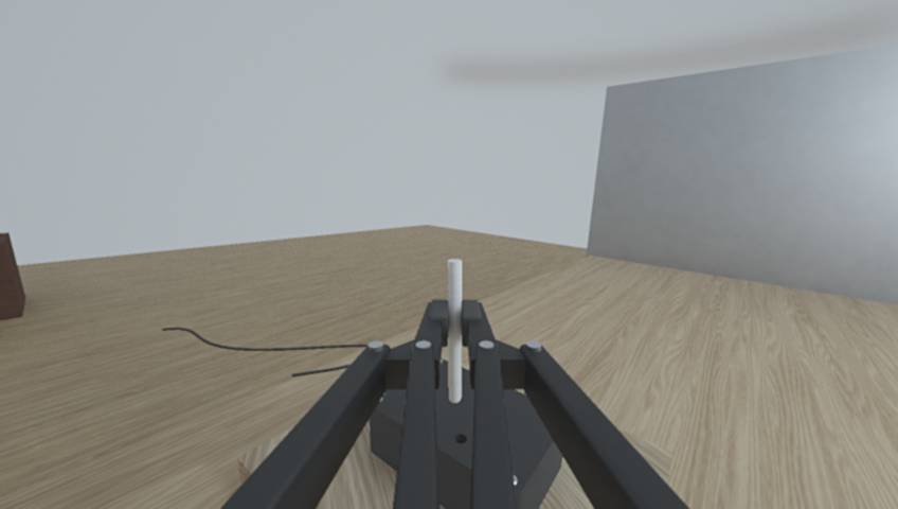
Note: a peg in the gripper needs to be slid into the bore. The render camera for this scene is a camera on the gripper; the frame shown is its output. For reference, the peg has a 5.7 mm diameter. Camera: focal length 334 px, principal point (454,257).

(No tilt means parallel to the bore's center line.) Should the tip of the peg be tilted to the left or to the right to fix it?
The tip should be tilted to the left.

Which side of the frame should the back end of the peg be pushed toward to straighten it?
Right

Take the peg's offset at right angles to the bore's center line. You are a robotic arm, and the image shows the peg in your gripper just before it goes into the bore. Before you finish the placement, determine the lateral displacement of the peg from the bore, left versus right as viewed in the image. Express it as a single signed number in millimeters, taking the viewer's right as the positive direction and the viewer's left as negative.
-3.5 mm

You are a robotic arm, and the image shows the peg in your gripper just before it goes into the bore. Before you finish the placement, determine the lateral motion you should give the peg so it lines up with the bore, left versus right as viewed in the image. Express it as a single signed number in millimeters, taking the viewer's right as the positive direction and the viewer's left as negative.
+3.5 mm
